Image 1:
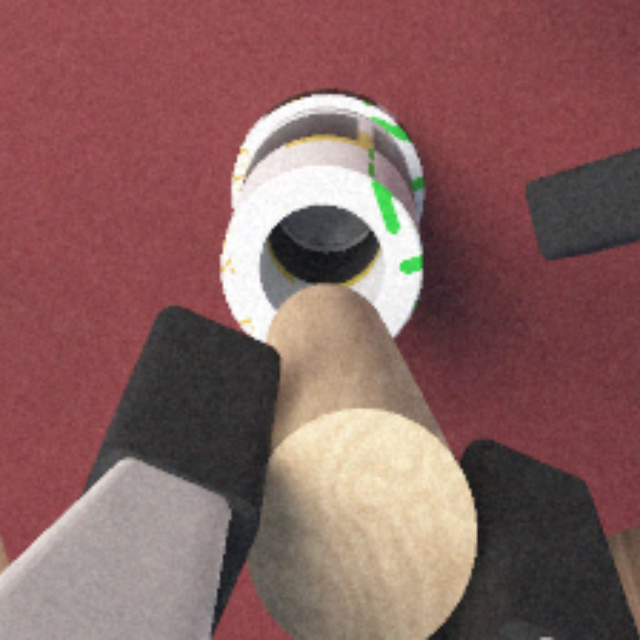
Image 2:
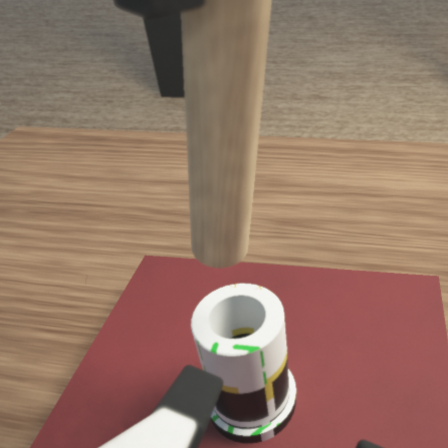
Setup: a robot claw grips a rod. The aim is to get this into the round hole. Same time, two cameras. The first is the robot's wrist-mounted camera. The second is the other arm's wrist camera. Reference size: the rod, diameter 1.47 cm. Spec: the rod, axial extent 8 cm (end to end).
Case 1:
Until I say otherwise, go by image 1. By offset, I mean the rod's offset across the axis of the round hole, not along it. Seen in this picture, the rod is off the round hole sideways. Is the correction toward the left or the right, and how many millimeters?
Toward the left, 1.3 mm

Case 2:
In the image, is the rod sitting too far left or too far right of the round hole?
Right

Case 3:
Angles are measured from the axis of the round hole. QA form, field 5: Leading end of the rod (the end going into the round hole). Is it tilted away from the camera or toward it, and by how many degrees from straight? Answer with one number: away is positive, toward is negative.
13°

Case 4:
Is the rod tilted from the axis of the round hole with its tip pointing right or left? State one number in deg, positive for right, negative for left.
-2
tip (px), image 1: [327, 349]
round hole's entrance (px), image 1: [322, 267]
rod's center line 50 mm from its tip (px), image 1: [343, 435]
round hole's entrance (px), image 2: [237, 316]
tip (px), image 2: [219, 245]
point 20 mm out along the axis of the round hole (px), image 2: [228, 267]
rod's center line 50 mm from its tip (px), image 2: [224, 68]
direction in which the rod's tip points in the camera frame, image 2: [-0.12, 0.69, 0.72]
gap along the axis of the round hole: 28.7 mm
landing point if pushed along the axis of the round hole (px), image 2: [233, 318]
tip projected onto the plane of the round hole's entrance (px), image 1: [331, 271]

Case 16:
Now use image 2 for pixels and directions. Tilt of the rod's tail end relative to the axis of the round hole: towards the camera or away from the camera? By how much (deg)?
towards, 10 degrees

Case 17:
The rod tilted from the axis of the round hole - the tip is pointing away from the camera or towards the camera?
away
